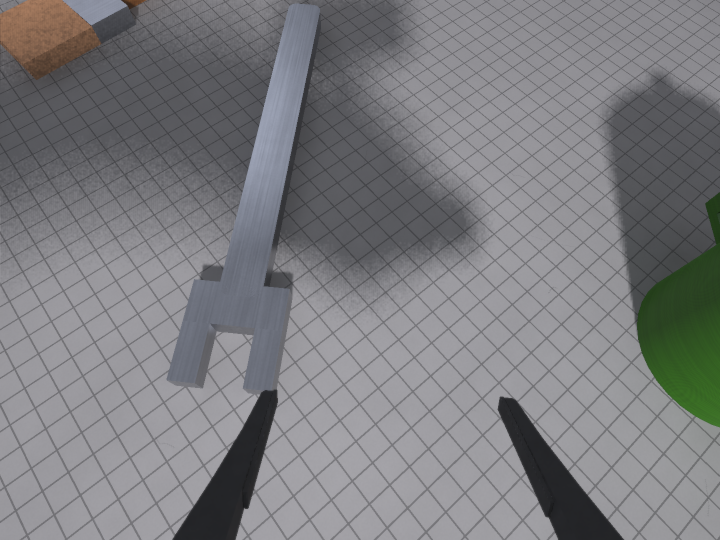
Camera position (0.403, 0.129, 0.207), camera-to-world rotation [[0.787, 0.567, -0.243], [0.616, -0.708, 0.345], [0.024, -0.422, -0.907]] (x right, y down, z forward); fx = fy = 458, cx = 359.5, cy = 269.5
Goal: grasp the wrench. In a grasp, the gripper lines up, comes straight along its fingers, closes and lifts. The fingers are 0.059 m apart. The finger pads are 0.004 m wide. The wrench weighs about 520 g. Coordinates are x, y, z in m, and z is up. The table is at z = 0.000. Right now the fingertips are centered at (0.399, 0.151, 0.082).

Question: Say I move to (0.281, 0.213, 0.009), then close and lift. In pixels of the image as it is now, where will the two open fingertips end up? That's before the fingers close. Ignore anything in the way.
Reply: (209, 180) and (323, 184)

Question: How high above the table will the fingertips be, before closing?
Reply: 0.009 m

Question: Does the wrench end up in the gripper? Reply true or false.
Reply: true

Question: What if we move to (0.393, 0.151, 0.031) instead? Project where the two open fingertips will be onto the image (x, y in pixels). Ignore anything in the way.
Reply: (285, 409) and (444, 414)

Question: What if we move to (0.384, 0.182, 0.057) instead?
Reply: (317, 310) and (487, 316)
